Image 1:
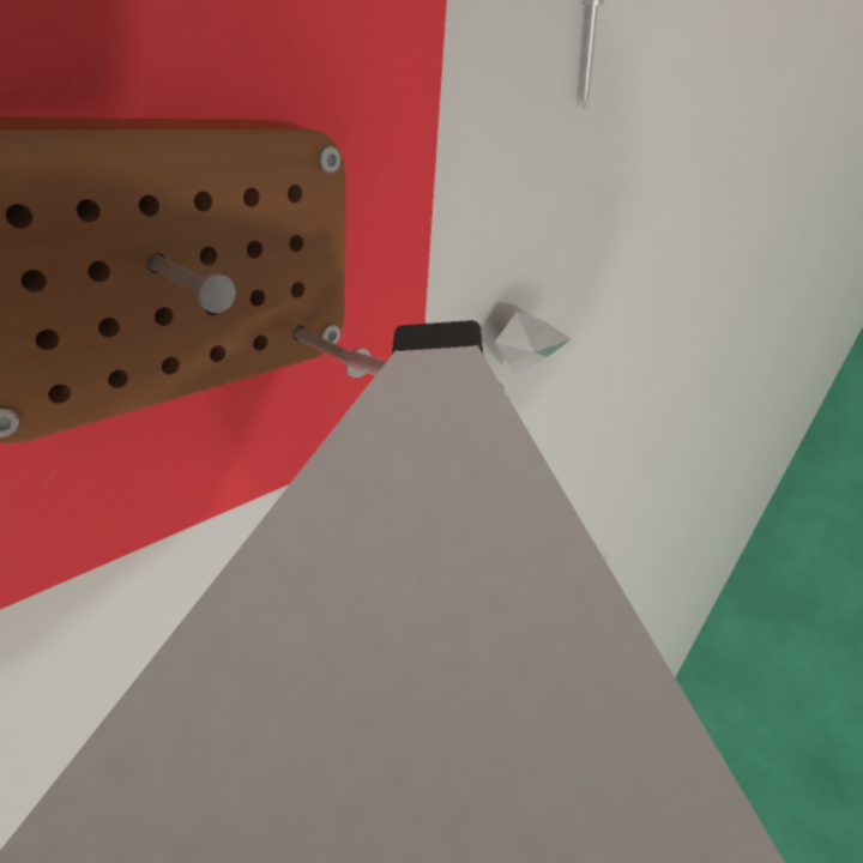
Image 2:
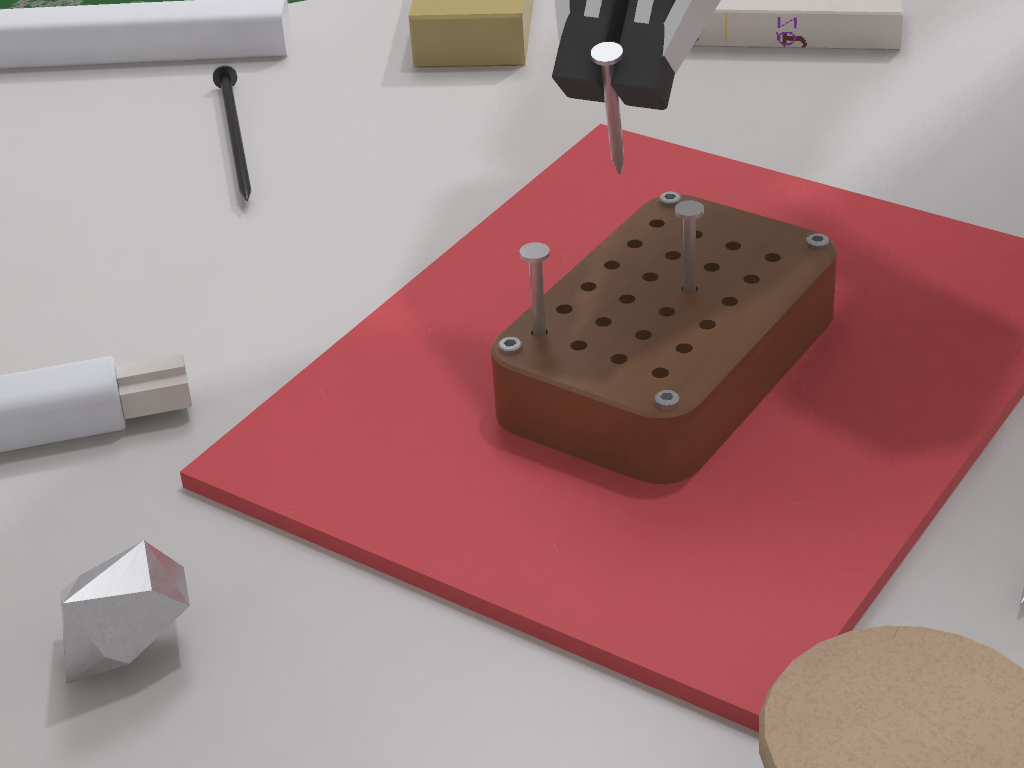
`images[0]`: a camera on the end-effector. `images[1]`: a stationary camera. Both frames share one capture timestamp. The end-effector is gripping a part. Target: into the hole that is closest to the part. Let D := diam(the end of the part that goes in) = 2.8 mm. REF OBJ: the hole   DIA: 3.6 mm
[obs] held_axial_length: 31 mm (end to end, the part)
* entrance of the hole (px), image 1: [213, 306]
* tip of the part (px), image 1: [332, 353]
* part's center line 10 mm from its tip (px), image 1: [379, 367]
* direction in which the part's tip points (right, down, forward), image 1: [-0.83, -0.28, 0.47]
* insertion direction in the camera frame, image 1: [-0.72, -0.38, 0.58]
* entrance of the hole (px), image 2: [627, 299]
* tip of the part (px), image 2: [619, 174]
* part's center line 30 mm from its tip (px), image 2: [607, 55]
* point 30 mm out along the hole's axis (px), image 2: [624, 178]
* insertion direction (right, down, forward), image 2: [0.06, 0.80, 0.60]
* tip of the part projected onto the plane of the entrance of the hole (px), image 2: [622, 307]
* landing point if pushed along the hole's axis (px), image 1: [227, 300]
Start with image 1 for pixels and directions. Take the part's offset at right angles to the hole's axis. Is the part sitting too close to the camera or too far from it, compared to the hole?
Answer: Too far
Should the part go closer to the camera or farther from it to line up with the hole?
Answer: Closer
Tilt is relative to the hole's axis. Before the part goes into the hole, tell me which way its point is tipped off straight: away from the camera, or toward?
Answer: Toward
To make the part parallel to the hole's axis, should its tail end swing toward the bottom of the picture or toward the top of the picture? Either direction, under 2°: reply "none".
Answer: down
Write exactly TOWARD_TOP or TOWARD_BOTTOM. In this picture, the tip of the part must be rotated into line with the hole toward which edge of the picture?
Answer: TOWARD_TOP
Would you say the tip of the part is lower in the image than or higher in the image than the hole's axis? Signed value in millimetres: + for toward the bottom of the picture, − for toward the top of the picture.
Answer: -2.4
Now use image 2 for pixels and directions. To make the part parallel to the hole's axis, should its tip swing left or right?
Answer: left
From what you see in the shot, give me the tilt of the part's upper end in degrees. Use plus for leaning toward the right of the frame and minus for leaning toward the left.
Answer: -3°
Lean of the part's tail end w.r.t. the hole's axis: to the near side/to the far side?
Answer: near side
